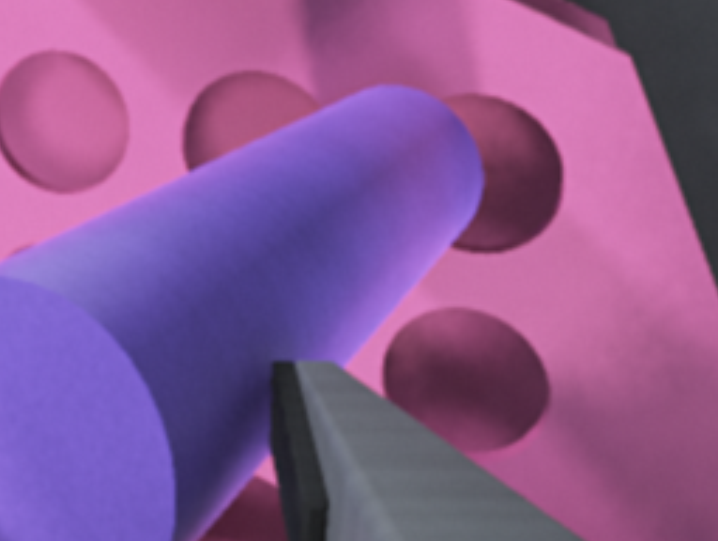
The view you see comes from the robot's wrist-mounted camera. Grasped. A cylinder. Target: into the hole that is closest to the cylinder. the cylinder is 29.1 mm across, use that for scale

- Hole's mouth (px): (476, 174)
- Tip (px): (397, 168)
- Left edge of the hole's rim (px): (392, 164)
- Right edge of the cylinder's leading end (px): (482, 181)
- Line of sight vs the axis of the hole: 18 degrees
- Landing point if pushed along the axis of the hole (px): (399, 156)

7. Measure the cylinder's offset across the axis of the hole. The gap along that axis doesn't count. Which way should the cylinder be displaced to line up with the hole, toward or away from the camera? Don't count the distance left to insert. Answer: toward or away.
away

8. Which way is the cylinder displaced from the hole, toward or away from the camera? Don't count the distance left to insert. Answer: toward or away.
toward

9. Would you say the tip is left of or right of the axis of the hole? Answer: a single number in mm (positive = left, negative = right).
14

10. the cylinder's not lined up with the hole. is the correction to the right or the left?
to the right

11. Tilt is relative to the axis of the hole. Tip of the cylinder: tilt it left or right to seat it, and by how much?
Left by 11°

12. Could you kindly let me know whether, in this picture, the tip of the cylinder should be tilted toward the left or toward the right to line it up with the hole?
The tip should be tilted toward the left.

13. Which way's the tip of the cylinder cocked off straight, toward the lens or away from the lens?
Away

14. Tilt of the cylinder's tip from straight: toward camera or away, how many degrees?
Away, 5°
